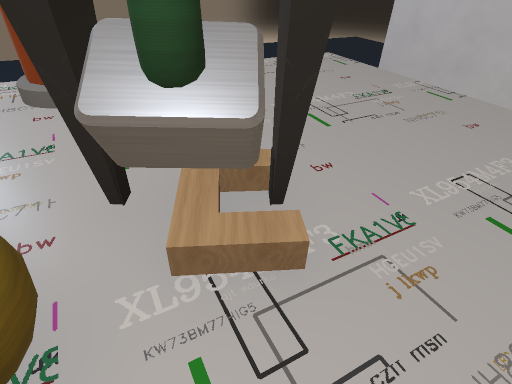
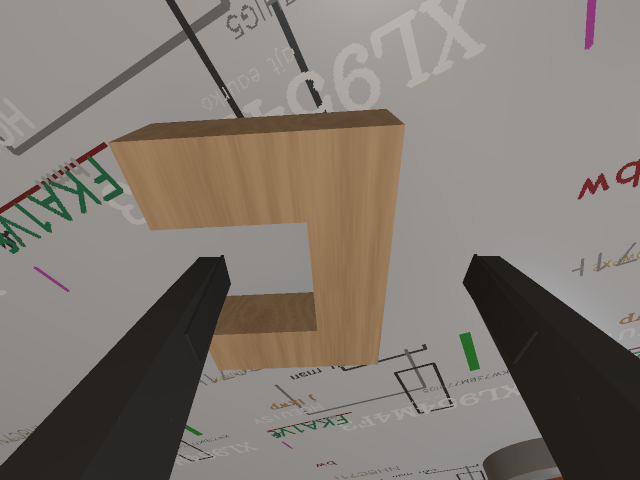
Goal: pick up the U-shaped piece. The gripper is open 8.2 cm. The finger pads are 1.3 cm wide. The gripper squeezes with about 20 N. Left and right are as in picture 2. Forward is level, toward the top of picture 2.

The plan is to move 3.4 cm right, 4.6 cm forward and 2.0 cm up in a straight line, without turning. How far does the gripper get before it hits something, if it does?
About 2.2 cm
